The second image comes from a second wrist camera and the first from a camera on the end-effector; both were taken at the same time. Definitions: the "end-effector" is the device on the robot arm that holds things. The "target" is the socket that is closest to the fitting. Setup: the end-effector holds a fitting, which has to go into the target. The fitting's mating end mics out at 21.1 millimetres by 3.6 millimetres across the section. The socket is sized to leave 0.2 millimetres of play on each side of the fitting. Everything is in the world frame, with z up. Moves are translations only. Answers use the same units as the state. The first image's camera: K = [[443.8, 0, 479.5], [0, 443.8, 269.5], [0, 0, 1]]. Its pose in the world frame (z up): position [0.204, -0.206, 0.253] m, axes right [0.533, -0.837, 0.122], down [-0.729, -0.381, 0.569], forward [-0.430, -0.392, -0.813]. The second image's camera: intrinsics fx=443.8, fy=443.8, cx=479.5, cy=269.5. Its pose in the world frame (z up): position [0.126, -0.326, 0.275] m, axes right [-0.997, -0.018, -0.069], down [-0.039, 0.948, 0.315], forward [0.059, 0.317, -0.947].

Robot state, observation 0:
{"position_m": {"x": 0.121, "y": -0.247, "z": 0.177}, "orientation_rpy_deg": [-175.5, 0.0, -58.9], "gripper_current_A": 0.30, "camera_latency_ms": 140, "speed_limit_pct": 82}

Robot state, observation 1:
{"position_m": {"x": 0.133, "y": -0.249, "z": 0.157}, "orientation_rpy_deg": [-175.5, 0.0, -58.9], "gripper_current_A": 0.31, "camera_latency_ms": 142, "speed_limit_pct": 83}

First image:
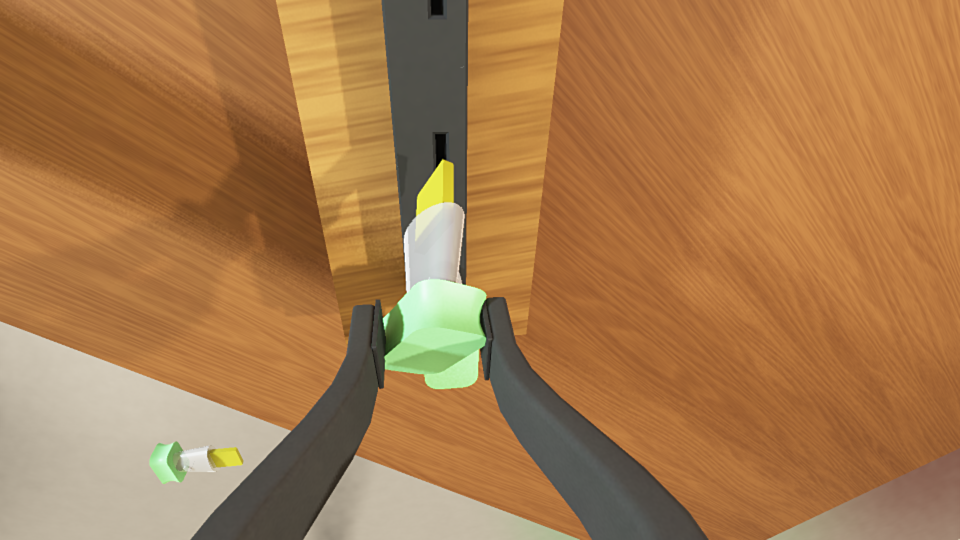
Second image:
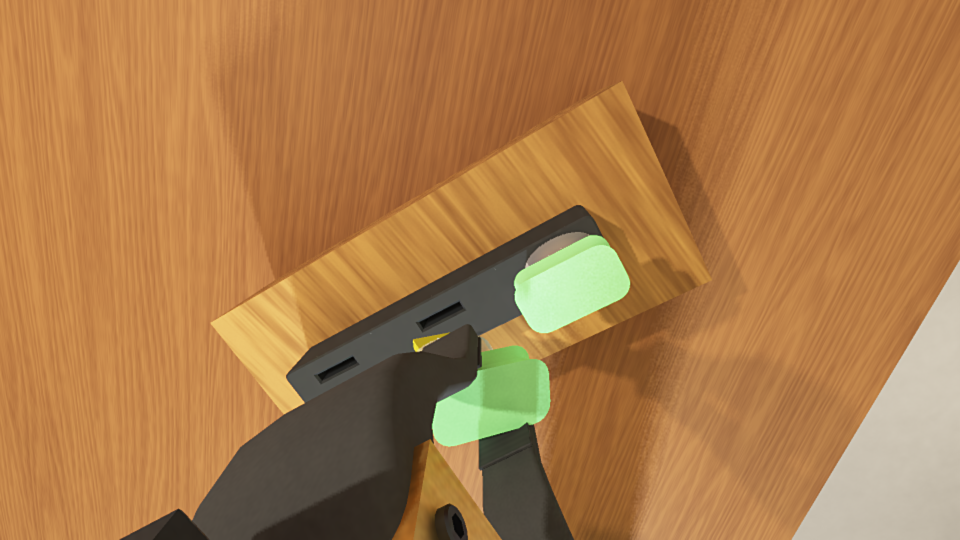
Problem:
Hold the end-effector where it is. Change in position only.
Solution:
{"x": 0.000, "y": 0.000, "z": 0.000}
